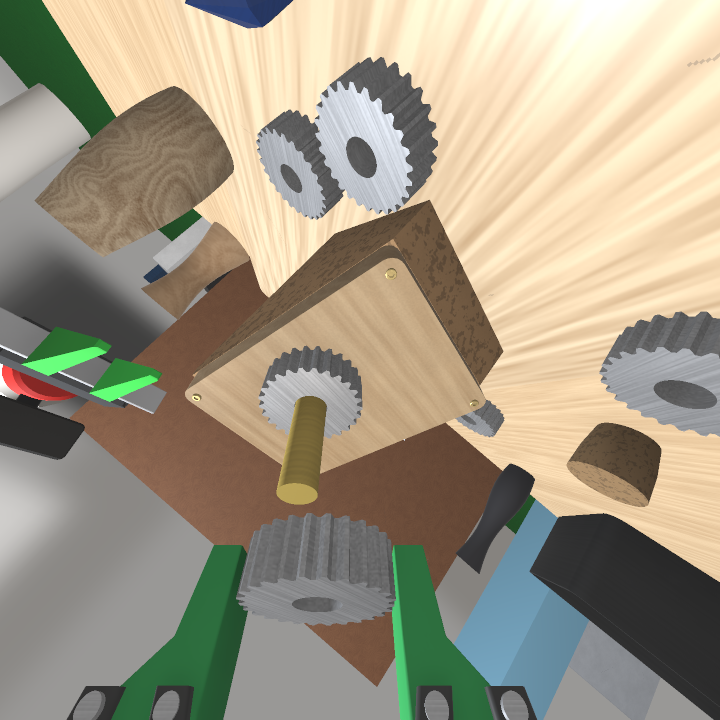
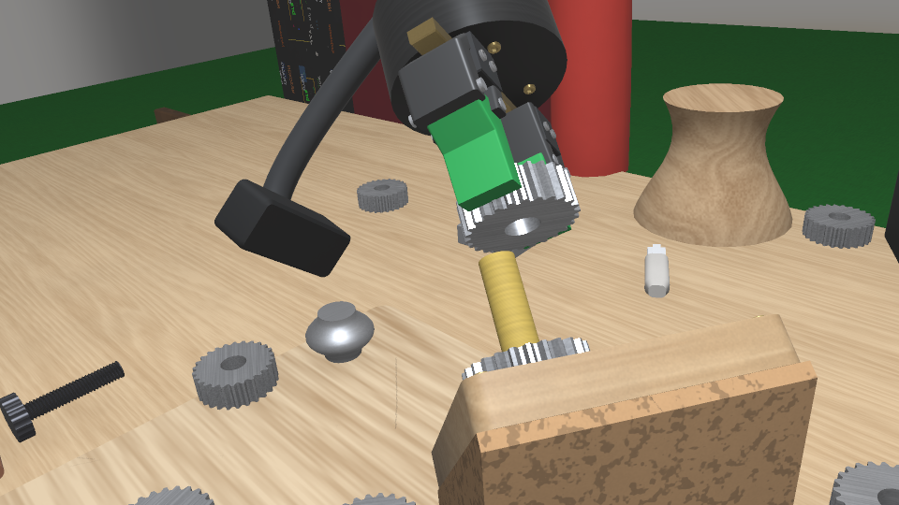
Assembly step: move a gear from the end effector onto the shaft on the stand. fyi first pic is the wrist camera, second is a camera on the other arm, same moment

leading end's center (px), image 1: (321, 546)
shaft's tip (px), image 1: (297, 494)
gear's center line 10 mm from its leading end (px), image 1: (318, 585)
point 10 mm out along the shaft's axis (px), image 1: (291, 527)
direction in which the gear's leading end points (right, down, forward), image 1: [0.00, -0.61, 0.80]
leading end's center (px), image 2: (522, 226)
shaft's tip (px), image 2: (496, 259)
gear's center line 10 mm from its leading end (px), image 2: (515, 202)
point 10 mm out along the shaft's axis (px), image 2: (489, 234)
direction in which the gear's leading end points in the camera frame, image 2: [0.22, 0.89, -0.39]
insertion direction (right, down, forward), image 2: [0.22, 0.89, -0.39]
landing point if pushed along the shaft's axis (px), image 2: (531, 254)
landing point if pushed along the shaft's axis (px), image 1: (324, 510)
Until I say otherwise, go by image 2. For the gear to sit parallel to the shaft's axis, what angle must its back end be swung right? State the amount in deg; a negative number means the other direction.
0
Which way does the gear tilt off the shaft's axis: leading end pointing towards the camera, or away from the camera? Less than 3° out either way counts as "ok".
ok
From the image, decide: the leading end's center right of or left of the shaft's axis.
right
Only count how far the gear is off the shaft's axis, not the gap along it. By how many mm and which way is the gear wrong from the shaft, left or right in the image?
12 mm right
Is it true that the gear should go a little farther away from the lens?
No
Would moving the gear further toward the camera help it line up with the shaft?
Yes
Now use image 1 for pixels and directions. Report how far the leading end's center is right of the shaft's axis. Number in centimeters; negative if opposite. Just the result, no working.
1.0
